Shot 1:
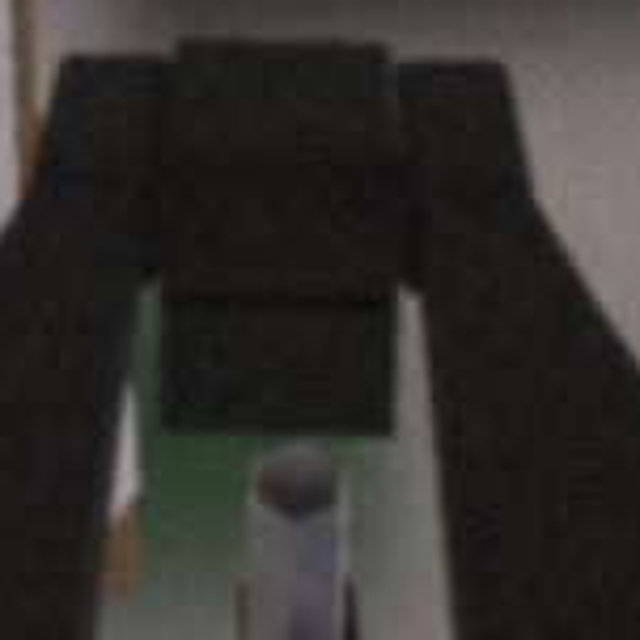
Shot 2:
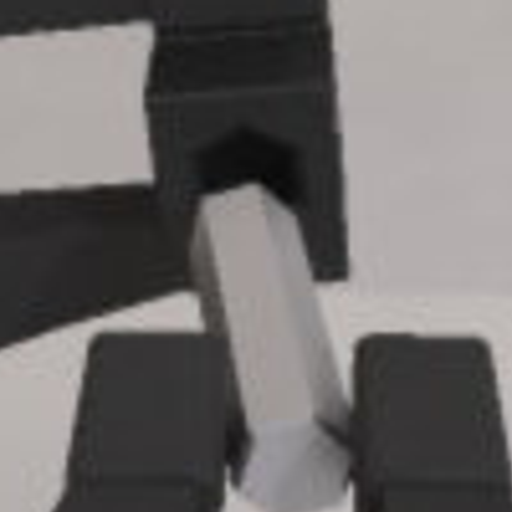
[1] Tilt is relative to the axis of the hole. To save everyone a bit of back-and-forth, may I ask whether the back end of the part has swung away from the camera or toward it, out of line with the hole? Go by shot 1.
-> Away

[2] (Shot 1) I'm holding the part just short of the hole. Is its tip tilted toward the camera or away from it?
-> Toward the camera.

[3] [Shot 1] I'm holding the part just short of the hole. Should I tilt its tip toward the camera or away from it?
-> Away from the camera.

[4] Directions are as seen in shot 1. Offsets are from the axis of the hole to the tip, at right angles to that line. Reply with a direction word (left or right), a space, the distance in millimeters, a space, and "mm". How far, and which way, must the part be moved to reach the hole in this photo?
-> left 2 mm

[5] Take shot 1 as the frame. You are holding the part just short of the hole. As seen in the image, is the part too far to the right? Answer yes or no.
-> Yes

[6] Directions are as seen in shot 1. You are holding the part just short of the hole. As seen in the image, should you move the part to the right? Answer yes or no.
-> No
